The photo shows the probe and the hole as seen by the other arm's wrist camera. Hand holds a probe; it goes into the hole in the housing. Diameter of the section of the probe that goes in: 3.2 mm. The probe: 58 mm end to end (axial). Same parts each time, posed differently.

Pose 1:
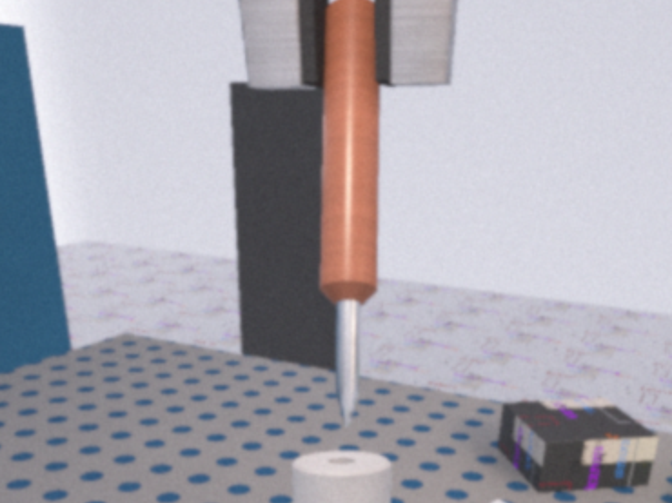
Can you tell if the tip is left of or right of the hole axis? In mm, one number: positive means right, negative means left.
0.7

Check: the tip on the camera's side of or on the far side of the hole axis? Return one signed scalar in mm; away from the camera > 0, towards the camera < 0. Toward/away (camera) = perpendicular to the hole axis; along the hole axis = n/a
2.4
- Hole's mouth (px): (341, 460)
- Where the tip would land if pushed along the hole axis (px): (347, 456)

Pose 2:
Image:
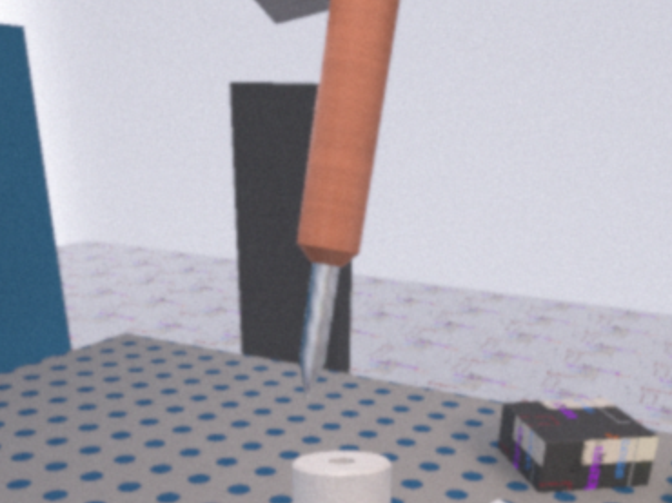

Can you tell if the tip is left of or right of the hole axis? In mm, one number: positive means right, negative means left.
-4.4

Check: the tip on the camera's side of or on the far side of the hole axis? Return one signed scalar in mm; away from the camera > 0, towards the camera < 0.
-0.2
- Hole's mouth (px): (341, 460)
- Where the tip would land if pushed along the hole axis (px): (307, 461)

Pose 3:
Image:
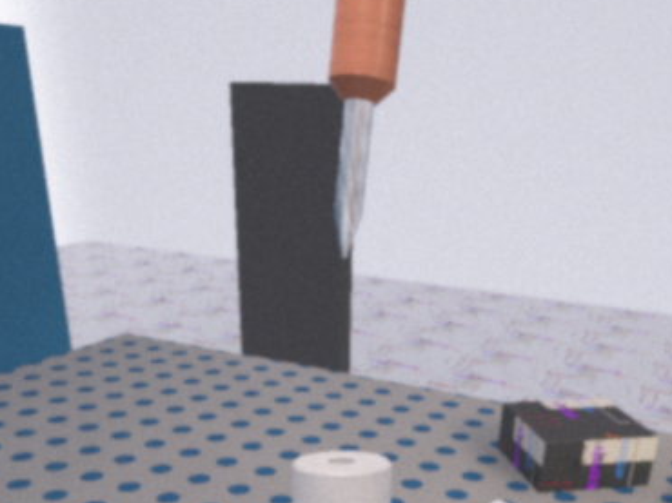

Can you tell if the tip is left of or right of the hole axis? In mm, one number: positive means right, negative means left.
0.5

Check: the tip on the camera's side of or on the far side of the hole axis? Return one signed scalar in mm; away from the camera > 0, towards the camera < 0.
-4.4
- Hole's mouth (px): (341, 460)
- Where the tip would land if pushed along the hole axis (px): (345, 468)
